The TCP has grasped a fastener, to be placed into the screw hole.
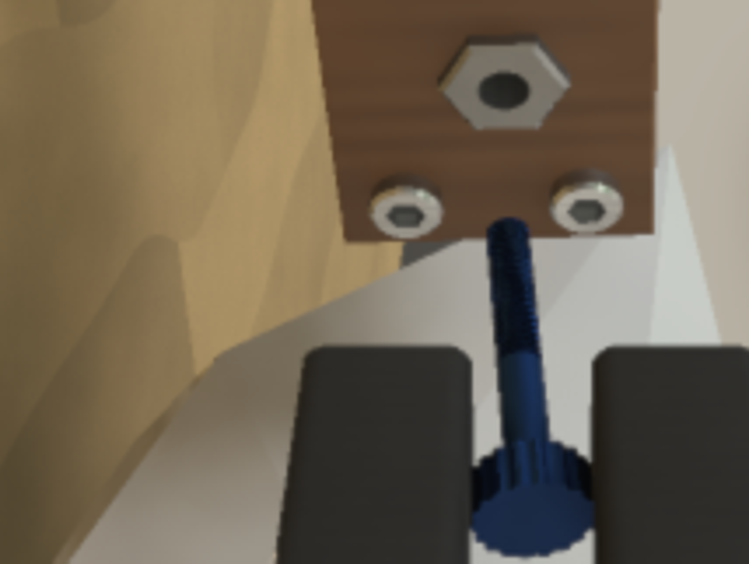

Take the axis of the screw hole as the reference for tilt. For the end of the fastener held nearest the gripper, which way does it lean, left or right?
right
